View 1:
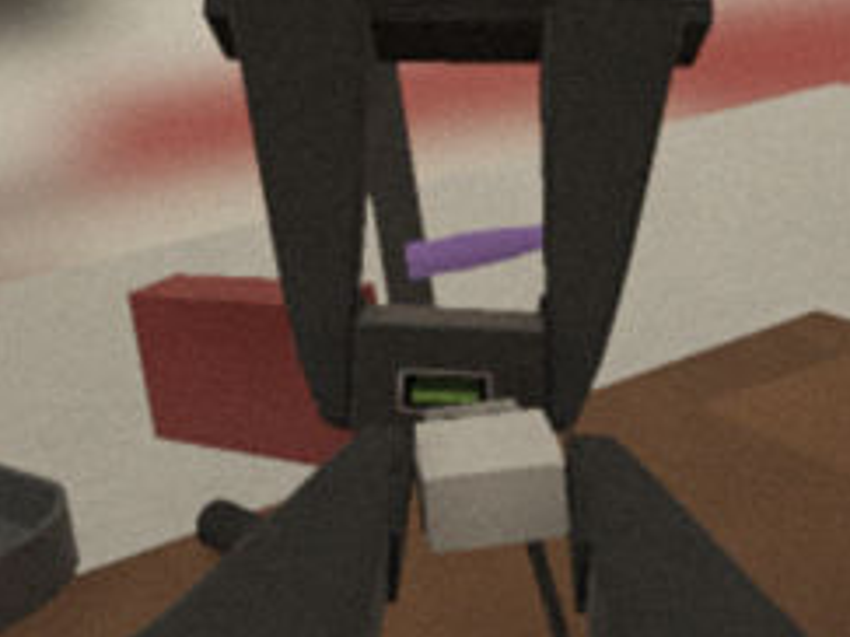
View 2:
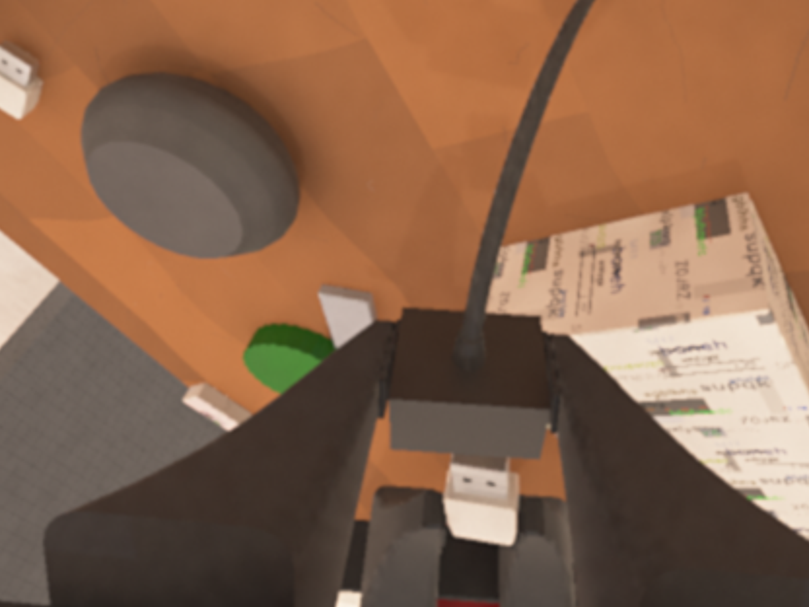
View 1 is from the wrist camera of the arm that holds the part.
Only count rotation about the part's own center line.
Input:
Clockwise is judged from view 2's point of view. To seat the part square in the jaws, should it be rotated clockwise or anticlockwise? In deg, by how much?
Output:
8 degrees anticlockwise
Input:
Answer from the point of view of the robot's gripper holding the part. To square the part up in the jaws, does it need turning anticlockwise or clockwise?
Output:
clockwise
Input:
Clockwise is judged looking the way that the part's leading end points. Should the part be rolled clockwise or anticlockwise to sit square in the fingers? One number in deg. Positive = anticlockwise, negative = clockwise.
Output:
-8
